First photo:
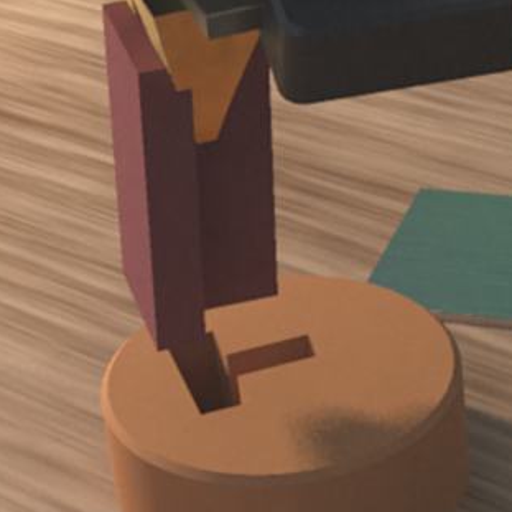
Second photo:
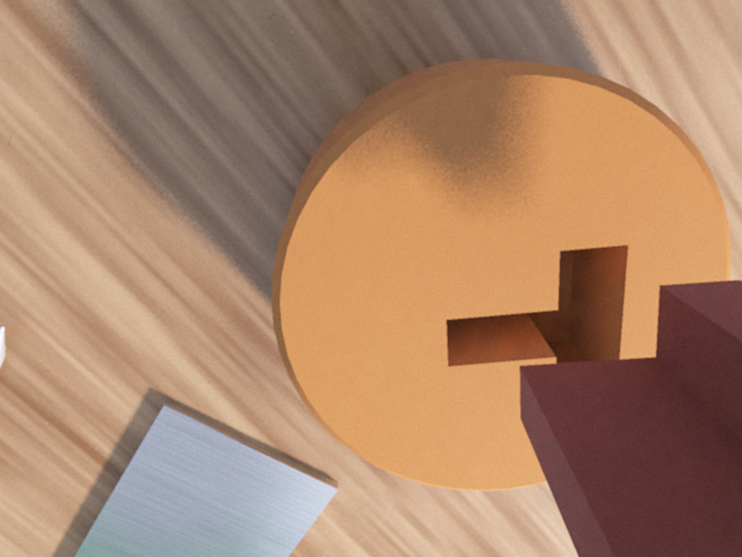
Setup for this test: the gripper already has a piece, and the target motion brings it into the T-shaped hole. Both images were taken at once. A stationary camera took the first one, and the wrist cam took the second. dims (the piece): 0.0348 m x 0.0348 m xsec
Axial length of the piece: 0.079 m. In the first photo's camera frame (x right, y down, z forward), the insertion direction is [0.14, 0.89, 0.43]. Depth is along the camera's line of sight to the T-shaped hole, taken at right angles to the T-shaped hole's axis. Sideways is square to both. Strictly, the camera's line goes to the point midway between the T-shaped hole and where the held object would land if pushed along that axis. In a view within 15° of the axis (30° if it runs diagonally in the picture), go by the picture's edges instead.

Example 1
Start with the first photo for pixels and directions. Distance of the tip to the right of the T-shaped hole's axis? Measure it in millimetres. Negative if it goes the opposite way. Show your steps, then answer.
Tip at (206, 297), T-shaped hole at (248, 361)
Gap along the axis ≈ 22.1 mm
Pushed straight in, it lands at (216, 371)
Its miss has a component of 32.9 px to the left
Scale that way ≈ 3.89 px/mm
Offset = 32.9 / 3.89 = 8.5 mm
Answer: -8.5
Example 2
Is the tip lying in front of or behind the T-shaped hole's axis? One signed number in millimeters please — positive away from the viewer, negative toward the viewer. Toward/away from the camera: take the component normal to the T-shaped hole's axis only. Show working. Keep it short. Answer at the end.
The first photo: tip at (206, 297), T-shaped hole at (248, 361)
The second photo: tip at (624, 385), T-shaped hole at (534, 335)
Let g be the gap along the axis, d the offset away from the first photo's camera, and s the offset to the right in the first photo
s ≈ -8.5 mm
In the first photo it looks 16.9 mm out along the axis: 0.83 g + 0.55 d = 16.9
In the second photo it looks 8.1 mm across the axis (right is positive): -0.66 d - 0.75 s = 8.1
Solving: g = 22.1 mm, d = -2.6 mm
Answer: -2.6
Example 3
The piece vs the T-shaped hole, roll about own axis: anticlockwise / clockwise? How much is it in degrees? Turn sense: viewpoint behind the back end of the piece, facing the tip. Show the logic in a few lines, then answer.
Across its tip, its midline runs from (139, 311) to (272, 284)
Matched to the T-shaped hole, that would run from (139, 311) to (272, 284)
So it's rolled about 0°
Answer: 0°
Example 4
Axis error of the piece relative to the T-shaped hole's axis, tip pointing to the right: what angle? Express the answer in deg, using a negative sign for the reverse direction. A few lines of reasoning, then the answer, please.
Tip at (206, 297)
30 mm back along its center line: (200, 198)
If it were straight, that would be at (191, 194)
The difference has a component of 8.3 px to the right
At about 4.06 px/mm, that's 8.3 / 4.06 = 2.0 mm
Its back end leans asin(2.0 / 30) = 4° that way, so its tip points to the left
Answer: -4
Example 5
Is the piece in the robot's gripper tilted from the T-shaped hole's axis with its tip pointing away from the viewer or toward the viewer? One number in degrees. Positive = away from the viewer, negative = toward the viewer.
+4
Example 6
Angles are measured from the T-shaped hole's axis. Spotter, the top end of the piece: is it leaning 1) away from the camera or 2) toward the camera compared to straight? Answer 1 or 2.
2
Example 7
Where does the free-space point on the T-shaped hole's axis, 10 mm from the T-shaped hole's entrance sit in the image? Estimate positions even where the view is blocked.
(244, 328)
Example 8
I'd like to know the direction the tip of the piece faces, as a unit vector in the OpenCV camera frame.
[0.07, 0.87, 0.49]
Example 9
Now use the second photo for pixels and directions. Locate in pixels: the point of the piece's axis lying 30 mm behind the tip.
(717, 497)
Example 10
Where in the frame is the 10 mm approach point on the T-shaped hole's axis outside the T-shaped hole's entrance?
(549, 359)
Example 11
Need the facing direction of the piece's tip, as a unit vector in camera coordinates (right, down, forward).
[0.02, -0.28, 0.96]
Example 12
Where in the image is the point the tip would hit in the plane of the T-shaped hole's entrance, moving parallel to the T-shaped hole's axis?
(578, 328)
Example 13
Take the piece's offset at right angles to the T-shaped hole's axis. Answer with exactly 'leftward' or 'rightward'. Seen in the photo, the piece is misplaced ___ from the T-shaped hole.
rightward
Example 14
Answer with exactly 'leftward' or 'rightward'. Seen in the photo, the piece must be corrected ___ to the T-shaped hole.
leftward
